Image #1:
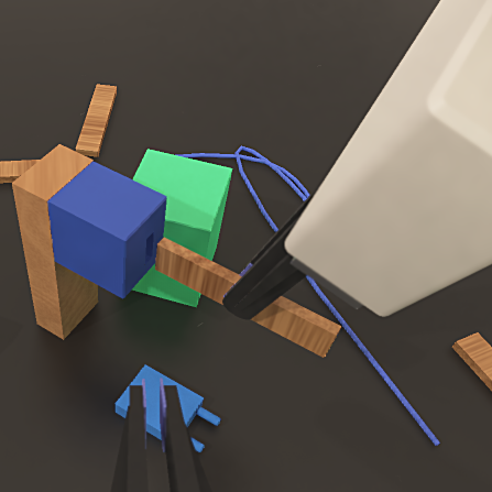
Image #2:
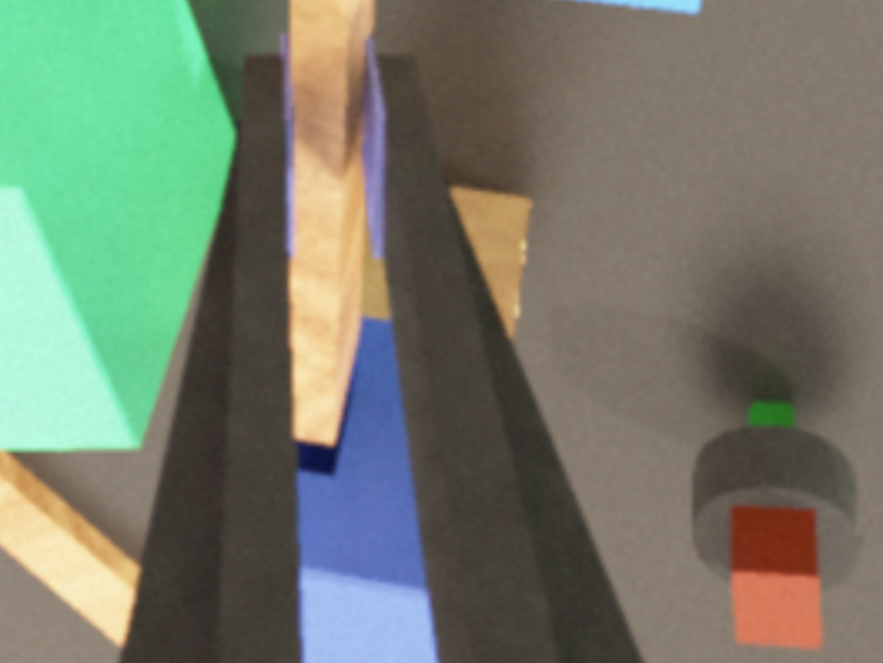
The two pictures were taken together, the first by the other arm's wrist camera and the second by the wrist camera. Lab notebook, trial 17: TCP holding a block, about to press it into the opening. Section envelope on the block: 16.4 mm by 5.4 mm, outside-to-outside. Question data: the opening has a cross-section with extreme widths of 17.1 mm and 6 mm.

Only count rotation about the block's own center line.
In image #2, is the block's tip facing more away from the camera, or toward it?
Away
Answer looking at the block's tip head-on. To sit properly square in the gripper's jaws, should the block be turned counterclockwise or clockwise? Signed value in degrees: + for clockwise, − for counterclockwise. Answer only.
+13
